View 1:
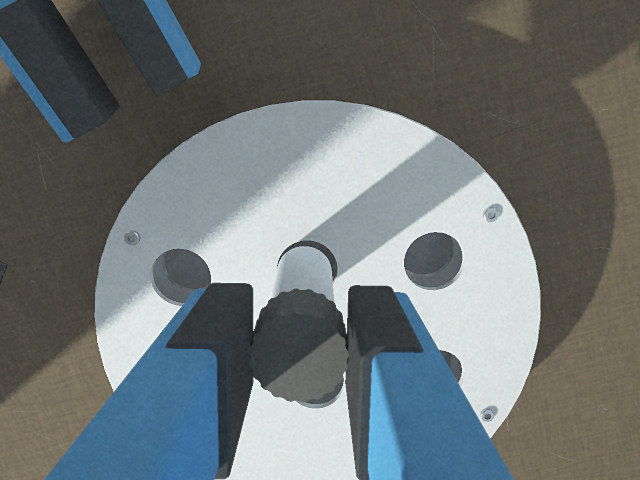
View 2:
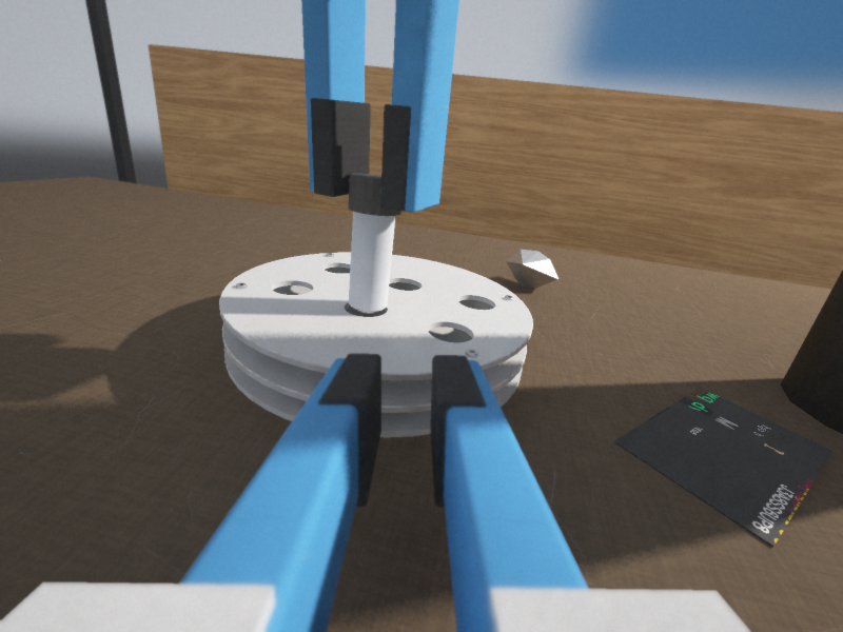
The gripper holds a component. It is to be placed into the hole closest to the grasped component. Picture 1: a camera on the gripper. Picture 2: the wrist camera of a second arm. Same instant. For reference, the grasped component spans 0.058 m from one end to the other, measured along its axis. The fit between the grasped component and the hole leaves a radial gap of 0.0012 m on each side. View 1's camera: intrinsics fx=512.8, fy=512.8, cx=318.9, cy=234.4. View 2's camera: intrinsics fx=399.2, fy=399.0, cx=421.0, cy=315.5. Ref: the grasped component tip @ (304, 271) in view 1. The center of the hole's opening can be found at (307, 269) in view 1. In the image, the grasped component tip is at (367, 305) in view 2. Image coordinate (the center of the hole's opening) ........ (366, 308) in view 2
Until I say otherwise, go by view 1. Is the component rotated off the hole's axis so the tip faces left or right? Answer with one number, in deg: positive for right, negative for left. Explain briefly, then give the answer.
Tip at (304, 271)
50 mm back along its center line: (299, 341)
If it were straight, that would be at (299, 337)
The difference has a component of 0.5 px right
At about 4.14 px/mm, that's 0.5 / 4.14 = 0.1 mm
Its tail end leans asin(0.1 / 50) = 0° that way
Final answer: 0
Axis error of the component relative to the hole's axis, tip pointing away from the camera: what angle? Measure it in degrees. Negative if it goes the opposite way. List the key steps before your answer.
If it were straight, the component would be seen about 19° from end-on
It's seen about 20° from end-on
Its tail end leans 20 - 19 = 1° farther from the camera, so its tip points closer to the camera
Final answer: -1
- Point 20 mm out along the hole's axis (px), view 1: (306, 290)
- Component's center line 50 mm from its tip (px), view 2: (375, 196)
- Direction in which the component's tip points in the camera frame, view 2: [-0.12, 0.92, 0.38]
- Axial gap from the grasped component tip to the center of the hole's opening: 1.8 mm
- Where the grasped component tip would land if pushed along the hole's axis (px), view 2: (367, 308)
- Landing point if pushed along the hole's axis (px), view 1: (304, 269)
